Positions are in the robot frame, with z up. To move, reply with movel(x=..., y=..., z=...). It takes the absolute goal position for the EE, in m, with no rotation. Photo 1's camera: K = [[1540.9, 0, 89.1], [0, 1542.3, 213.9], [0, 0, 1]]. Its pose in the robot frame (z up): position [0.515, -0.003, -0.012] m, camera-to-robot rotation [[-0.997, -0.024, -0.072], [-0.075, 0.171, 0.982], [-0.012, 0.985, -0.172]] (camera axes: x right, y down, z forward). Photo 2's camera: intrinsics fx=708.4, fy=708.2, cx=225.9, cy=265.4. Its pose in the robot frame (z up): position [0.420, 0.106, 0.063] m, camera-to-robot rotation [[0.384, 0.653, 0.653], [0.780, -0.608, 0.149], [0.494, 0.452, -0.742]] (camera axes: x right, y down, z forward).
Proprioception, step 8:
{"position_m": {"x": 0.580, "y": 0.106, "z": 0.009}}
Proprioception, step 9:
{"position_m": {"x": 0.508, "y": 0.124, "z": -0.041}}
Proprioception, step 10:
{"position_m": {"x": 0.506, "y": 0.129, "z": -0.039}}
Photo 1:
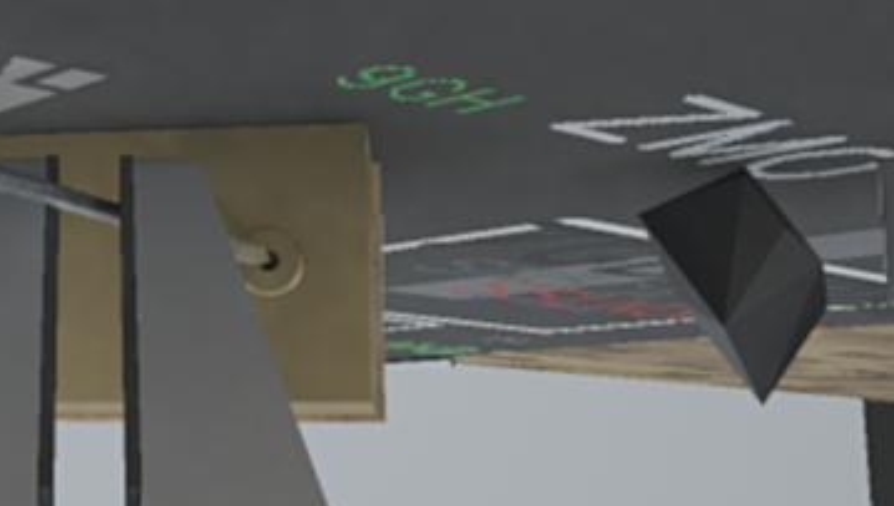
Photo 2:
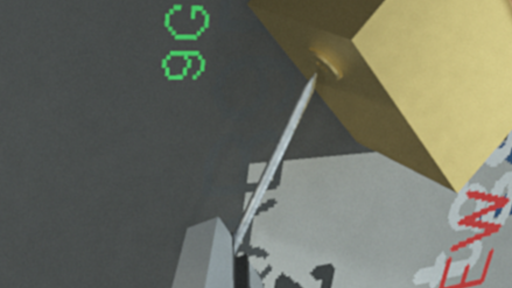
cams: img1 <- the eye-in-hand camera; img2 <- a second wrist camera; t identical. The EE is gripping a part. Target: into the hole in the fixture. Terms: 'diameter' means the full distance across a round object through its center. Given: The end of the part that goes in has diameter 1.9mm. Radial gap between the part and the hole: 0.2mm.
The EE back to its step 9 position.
movel(x=0.508, y=0.124, z=-0.041)
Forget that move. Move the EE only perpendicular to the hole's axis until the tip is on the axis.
movel(x=0.506, y=0.129, z=-0.039)
